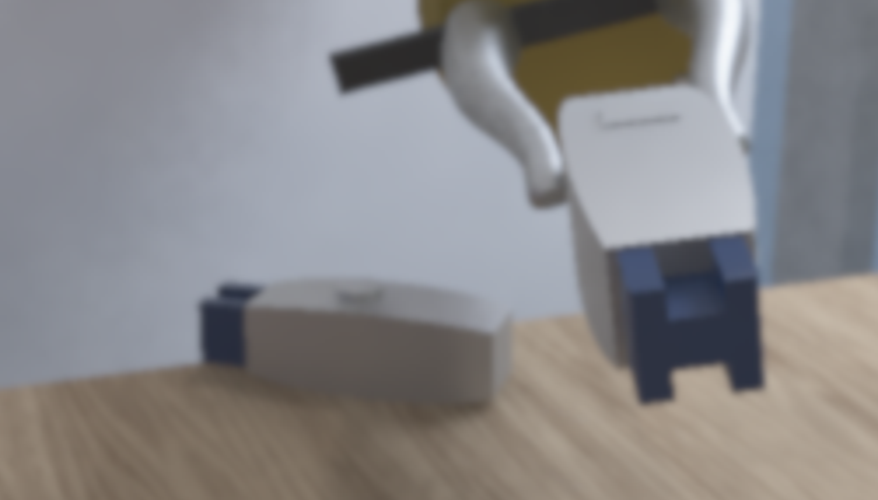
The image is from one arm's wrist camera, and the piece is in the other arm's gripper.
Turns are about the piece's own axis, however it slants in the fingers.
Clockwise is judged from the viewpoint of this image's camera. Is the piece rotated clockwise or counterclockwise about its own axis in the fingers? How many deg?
8° clockwise

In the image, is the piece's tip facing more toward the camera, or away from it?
toward

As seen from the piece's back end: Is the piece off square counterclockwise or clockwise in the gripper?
counterclockwise

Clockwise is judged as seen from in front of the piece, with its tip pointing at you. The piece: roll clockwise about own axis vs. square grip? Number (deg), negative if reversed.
8
